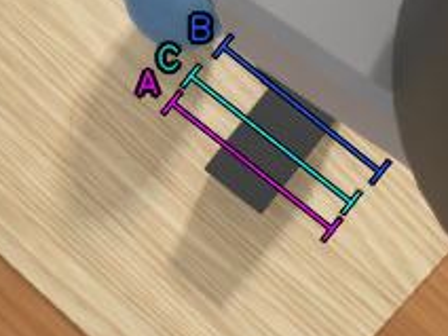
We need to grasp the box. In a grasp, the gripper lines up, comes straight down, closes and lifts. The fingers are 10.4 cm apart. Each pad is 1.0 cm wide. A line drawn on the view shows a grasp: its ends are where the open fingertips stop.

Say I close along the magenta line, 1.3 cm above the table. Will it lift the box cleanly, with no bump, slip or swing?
Yes.
